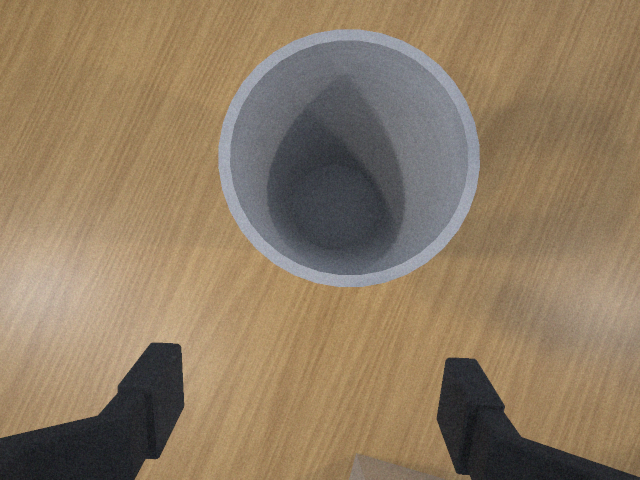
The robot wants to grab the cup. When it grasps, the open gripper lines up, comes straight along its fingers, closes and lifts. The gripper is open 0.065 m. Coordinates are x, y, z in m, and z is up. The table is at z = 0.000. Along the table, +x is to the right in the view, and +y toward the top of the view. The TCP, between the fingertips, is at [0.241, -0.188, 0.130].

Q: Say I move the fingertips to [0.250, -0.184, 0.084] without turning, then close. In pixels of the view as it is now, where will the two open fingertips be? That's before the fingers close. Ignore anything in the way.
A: [249, 331] and [428, 340]

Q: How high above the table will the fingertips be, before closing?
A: 0.084 m

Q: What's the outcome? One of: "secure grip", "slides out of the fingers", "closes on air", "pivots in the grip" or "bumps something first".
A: closes on air

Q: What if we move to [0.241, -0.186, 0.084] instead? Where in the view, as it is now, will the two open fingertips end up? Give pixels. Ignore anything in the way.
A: [224, 336] and [403, 345]

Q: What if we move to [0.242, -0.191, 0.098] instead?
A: [216, 359] and [413, 369]
